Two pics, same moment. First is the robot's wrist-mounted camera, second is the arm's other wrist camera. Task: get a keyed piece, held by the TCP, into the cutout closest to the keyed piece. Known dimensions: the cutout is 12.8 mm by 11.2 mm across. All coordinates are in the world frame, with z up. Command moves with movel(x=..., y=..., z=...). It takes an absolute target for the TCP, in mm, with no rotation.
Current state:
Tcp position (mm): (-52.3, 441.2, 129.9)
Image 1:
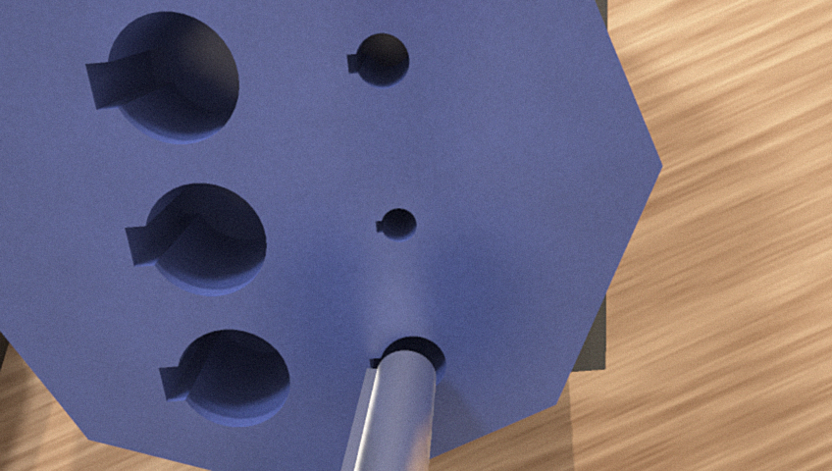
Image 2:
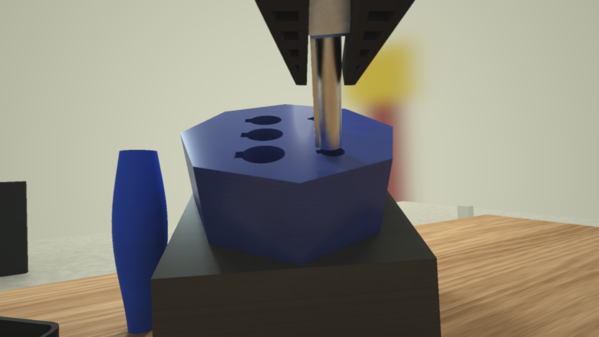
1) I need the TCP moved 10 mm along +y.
movel(x=-52.3, y=451.2, z=129.9)
